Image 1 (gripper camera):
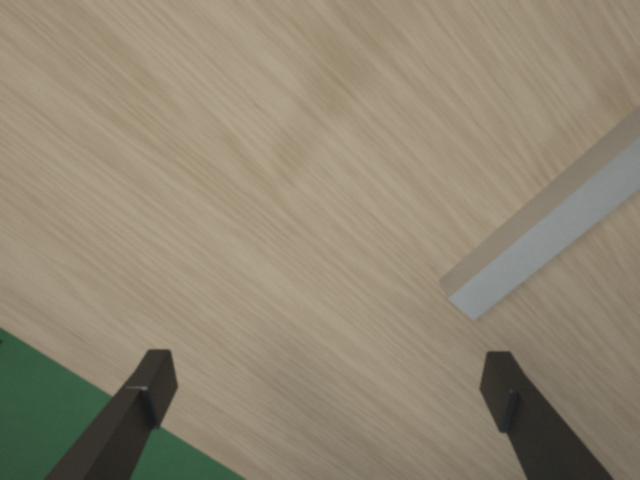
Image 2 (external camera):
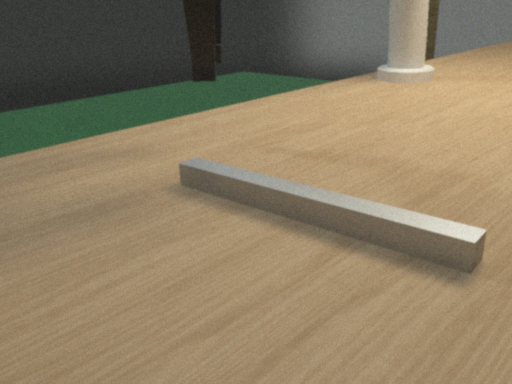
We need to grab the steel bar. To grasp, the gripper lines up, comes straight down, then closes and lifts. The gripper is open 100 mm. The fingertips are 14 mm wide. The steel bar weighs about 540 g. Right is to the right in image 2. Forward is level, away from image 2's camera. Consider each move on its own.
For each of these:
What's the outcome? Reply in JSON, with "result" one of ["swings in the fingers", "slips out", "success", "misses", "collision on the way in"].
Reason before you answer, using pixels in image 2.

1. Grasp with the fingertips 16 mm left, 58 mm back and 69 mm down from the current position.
Open fingertips: (193, 153) and (180, 195)
Their height above the table: 6 mm
Way in: clear.
The fingers overlap it by 11 mm from their tips.
They meet a corner or a slope.
That's too steep for friction to hold.
Answer: {"result": "slips out"}

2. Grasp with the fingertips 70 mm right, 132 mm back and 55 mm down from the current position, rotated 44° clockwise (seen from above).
Open fingertips: (252, 208) and (350, 164)
Their height above the table: 21 mm
Way in: clear.
Between the pads: nothing. They close 4 mm short of it.
Answer: {"result": "misses"}

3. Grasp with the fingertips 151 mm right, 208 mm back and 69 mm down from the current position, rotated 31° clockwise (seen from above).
Open fingertips: (468, 312) and (493, 222)
Their height above the table: 7 mm
Way in: clear.
The fingers overlap it by 11 mm from their tips.
Width at the pads: 18 mm
Once gripped, the pads press on it about 5° from head-on.
Weight: about 540 g
Center of mass: (303, 203), 107 mm horizontally from the middle of where it's gripped
That's more twist than the pads can resist.
Answer: {"result": "swings in the fingers"}

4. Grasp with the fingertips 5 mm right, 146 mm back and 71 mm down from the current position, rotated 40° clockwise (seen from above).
Open fingertips: (140, 250) and (254, 195)
Their height above the table: 5 mm
Way in: a finger hits the steel bar at (263, 180).
Answer: {"result": "collision on the way in"}

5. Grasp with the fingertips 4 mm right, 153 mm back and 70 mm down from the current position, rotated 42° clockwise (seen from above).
Open fingertips: (133, 254) and (254, 198)
Their height above the table: 5 mm
Way in: a finger hits the steel bar at (263, 184).
Answer: {"result": "collision on the way in"}
